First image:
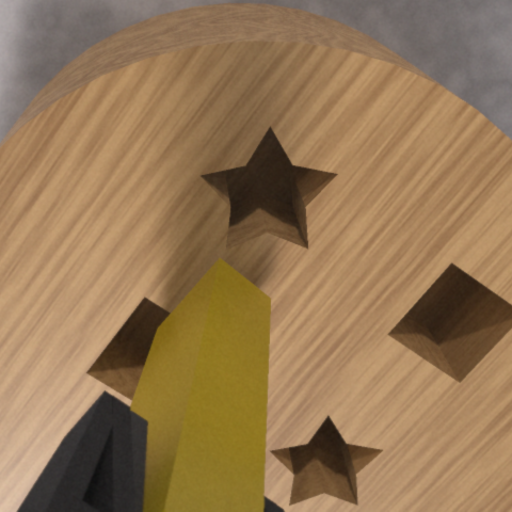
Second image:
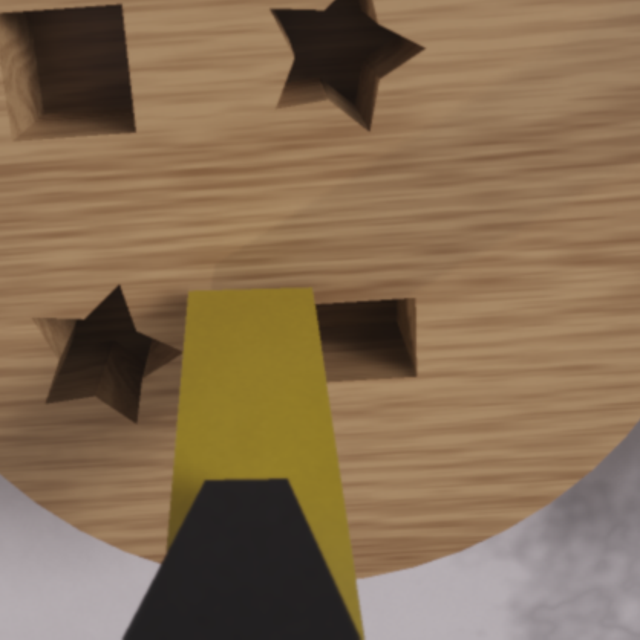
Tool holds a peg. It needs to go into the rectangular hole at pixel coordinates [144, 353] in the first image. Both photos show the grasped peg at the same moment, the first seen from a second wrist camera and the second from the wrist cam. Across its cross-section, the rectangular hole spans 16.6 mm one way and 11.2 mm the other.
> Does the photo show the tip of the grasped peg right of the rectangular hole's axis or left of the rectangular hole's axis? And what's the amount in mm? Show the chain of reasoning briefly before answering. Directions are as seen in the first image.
Tip at (214, 310), rectangular hole at (144, 353)
Gap along the axis ≈ 0.8 mm
Pushed straight in, it lands at (213, 308)
Its miss has a component of 69.6 px right
Scale that way ≈ 6.36 px/mm
Offset = 69.6 / 6.36 = 10.9 mm
Answer: 10.9 mm right

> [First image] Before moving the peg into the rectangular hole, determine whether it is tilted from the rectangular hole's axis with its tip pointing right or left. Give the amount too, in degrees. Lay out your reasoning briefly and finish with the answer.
Tip at (214, 310)
30 mm back along its center line: (194, 408)
If it were straight, that would be at (223, 425)
The difference has a component of 29.3 px left
At about 8.3 px/mm, that's 29.3 / 8.3 = 3.5 mm
Its tail end leans asin(3.5 / 30) = 7° that way, so its tip points right
Answer: 7 deg right

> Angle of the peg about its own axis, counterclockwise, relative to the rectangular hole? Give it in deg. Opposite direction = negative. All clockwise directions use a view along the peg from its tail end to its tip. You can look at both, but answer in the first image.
-3

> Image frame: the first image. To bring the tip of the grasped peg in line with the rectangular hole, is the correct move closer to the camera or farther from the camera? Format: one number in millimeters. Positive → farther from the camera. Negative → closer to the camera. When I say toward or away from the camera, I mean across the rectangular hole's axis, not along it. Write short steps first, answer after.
The first image: tip at (214, 310), rectangular hole at (144, 353)
The second image: tip at (251, 319), rectangular hole at (352, 341)
Let g be the gap along the axis, d the offset away from the first image's camera, and s the offset to the right in the first image
s ≈ 10.9 mm
In the first image it looks -7.3 mm out along the axis: 0.5 g + 0.86 d - 0.07 s = -7.3
In the second image it looks -5.6 mm out along the axis: 0.41 g - 0.39 d - 0.83 s = -5.6
Solving: g = 0.8 mm, d = -8.0 mm
Answer: 8.0

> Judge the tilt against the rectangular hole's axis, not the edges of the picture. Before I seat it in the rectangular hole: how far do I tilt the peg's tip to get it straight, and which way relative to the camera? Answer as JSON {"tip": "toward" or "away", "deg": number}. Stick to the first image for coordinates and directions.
{"tip": "toward", "deg": 4}

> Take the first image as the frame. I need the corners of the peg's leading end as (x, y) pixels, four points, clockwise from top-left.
(221, 264), (261, 296), (207, 355), (168, 325)

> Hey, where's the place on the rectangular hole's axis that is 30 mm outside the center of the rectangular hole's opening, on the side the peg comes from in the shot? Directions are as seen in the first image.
(134, 475)

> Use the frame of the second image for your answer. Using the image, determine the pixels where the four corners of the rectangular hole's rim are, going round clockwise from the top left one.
(286, 305), (415, 297), (417, 376), (291, 384)

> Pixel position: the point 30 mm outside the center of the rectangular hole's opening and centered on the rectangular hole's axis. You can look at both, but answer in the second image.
(380, 460)

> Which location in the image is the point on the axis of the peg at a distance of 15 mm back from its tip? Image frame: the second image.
(253, 385)

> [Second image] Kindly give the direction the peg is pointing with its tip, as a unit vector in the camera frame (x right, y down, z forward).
[-0.01, -0.46, 0.89]

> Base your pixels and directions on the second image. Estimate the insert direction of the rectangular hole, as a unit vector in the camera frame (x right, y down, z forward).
[0.01, -0.33, 0.94]

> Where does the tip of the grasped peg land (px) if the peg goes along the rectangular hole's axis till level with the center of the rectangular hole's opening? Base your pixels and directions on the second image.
(251, 317)
